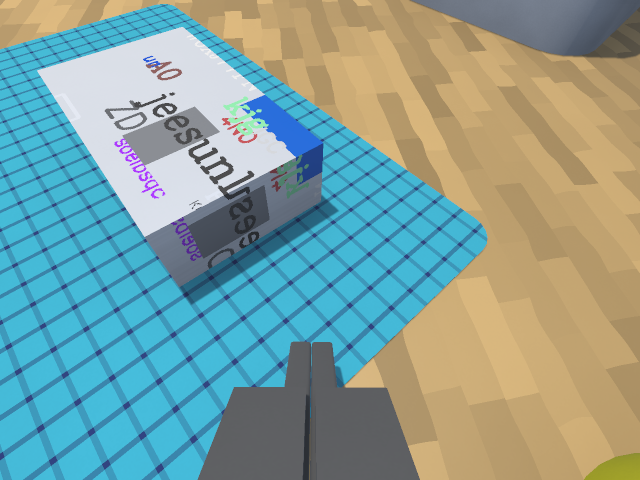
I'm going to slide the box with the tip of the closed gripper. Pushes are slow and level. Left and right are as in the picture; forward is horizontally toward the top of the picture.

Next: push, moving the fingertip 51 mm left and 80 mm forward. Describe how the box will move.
It slides along with almost no turn.

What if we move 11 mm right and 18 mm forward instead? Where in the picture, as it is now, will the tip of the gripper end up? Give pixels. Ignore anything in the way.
(341, 303)

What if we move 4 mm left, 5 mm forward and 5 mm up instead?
(300, 335)

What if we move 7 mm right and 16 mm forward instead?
(330, 308)

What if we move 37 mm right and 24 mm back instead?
(439, 440)

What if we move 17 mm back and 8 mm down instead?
(310, 417)
